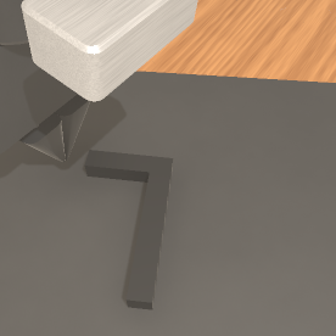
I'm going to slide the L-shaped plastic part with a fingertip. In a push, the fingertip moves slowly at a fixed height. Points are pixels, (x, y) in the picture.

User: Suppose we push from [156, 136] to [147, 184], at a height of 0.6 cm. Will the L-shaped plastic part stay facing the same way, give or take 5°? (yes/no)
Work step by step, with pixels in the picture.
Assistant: In the picture, it goes mostly down.
The center of mass is at [142, 207].
The push's line passes through the center of mass.
Pushing down, through the center of mass, slides it with almost no turn.
Answer: yes
